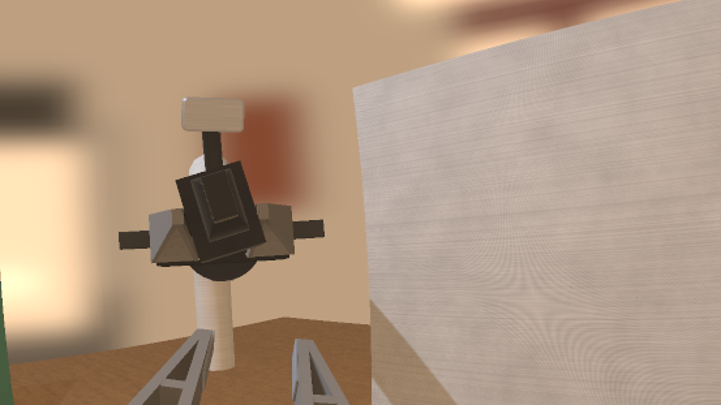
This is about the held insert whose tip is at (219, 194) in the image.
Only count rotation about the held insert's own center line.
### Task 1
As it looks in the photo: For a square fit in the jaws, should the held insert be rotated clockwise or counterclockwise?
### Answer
Clockwise
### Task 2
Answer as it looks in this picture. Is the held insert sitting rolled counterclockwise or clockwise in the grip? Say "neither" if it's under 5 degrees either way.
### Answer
Counterclockwise
